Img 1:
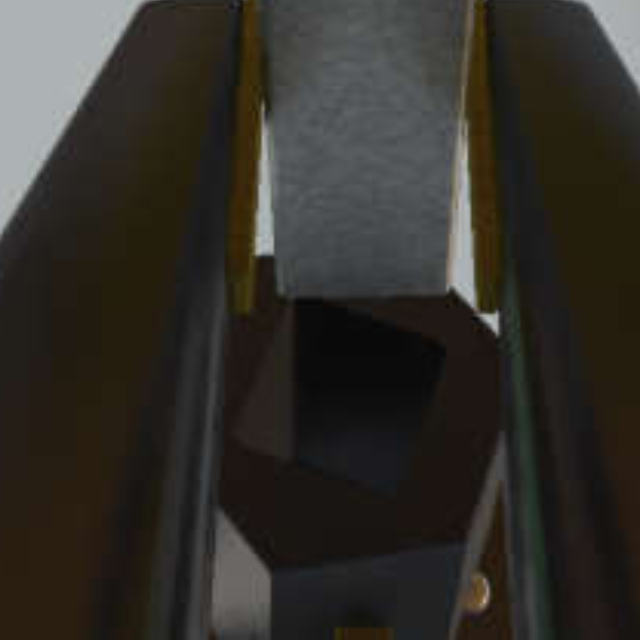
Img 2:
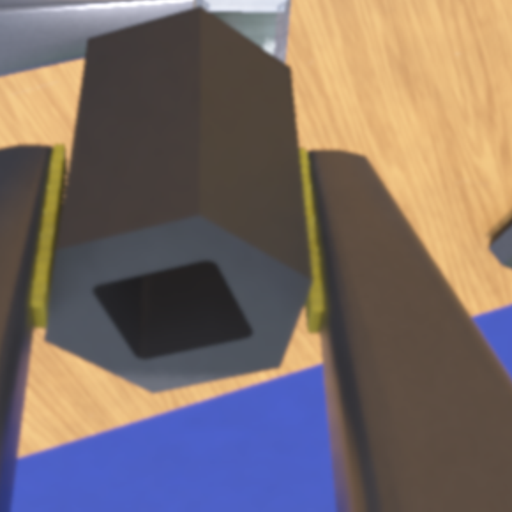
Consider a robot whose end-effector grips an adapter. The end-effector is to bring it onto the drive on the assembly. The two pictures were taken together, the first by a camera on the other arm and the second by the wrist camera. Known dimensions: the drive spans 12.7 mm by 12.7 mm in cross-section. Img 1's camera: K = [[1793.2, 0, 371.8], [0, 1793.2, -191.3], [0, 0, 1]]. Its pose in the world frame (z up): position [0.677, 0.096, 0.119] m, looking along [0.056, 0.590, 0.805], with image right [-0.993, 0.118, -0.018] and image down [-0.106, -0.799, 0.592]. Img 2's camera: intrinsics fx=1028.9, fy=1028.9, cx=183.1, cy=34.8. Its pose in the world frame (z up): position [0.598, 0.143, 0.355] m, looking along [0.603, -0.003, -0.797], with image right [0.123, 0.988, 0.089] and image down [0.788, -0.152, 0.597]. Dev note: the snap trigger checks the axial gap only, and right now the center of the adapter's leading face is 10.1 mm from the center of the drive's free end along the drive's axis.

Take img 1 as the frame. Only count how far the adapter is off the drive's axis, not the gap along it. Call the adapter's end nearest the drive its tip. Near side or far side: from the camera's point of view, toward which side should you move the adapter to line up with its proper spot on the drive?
Far side
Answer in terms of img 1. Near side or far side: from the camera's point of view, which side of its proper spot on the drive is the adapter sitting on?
Near side
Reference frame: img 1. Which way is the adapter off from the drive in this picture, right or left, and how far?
Left, 1.6 mm
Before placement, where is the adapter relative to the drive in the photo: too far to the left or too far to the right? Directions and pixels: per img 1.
It's too far to the left.
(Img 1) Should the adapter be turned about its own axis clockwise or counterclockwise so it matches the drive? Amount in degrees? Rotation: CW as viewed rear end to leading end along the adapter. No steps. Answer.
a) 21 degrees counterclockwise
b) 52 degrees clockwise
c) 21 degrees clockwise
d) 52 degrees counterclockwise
c
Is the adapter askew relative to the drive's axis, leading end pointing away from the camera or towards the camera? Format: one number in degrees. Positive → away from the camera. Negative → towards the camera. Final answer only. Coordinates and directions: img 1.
1
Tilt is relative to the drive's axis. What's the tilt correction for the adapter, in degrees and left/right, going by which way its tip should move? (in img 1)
2° left
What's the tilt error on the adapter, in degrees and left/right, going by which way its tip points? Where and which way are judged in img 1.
2° right
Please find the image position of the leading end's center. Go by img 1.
(342, 391)
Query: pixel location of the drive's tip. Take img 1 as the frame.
(362, 230)
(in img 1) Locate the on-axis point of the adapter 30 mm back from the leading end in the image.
(334, 537)
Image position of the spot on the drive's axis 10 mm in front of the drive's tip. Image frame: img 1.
(362, 292)
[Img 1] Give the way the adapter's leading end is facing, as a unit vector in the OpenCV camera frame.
[0.04, -0.67, -0.74]
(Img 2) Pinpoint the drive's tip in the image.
(242, 37)
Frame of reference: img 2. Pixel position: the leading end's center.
(180, 95)
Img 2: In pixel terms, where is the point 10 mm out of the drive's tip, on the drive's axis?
(245, 85)
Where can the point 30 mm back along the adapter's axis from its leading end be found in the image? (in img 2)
(175, 288)
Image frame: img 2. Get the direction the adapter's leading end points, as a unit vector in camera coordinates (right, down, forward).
[0.02, -0.61, 0.79]
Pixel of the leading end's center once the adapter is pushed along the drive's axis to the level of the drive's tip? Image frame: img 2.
(181, 47)
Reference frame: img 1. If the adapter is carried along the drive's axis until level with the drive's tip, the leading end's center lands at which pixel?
(341, 332)
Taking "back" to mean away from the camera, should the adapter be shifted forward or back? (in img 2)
forward
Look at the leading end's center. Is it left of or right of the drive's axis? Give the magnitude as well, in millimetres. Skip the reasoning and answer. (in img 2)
left, 8.2 mm
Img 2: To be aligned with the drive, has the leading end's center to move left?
no
